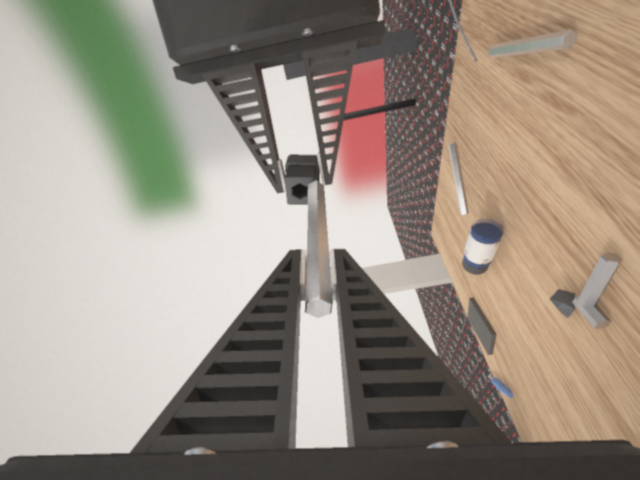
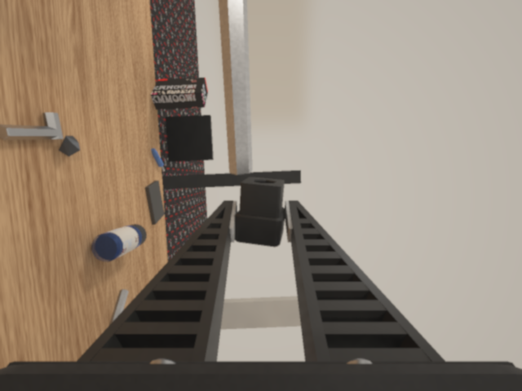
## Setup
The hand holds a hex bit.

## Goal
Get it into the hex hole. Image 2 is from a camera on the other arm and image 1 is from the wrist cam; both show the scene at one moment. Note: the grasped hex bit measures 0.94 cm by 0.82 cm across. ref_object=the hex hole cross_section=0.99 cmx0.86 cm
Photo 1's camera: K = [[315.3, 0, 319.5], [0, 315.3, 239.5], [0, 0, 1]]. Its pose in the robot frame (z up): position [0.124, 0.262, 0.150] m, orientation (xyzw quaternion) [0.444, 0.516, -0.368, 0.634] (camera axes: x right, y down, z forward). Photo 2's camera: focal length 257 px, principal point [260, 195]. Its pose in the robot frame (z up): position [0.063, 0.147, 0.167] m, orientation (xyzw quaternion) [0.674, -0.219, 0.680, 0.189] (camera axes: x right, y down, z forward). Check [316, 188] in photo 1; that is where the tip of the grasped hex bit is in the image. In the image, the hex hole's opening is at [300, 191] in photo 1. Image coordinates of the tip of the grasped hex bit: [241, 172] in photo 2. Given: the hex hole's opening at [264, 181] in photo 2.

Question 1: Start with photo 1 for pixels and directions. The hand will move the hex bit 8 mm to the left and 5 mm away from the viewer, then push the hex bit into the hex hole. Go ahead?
Not yet. Swing the hex bit's rear end 3° to the left and 8° away from the viewer, pivoting on its tip. Turn it 5° anticlockwise, as seen from its rear end. Then make that move, and guide it straight in.
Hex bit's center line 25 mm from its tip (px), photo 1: [316, 211]
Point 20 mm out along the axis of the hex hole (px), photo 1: [296, 214]
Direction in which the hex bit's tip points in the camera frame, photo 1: [-0.02, -0.56, 0.83]
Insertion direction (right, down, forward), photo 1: [0.05, -0.66, 0.75]
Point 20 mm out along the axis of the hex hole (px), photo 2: [267, 131]
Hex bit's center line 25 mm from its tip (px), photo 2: [237, 106]
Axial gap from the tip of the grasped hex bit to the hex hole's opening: 3 mm
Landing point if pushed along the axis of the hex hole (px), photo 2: [240, 180]
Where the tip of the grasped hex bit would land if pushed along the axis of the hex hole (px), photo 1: [316, 185]
